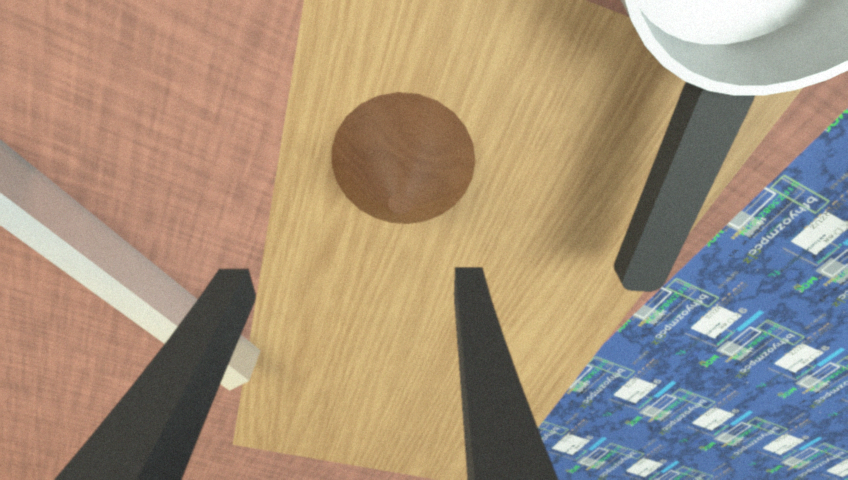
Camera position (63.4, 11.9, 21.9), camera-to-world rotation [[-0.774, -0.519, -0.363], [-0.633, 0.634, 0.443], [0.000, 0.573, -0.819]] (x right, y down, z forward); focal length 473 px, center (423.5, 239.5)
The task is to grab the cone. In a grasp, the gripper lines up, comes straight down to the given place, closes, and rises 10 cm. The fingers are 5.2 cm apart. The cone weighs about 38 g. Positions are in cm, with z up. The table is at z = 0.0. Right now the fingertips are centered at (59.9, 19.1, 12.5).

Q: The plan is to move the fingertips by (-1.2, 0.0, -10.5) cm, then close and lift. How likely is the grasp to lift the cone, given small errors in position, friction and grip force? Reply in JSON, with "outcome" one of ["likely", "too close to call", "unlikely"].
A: {"outcome": "unlikely"}

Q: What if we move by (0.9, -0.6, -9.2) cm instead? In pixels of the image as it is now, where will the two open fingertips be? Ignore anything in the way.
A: (306, 114) and (434, 113)

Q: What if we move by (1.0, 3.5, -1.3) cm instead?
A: (182, 306) and (352, 305)

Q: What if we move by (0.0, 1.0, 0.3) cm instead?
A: (230, 312) and (429, 311)

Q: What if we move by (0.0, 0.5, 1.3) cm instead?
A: (226, 329) and (443, 328)
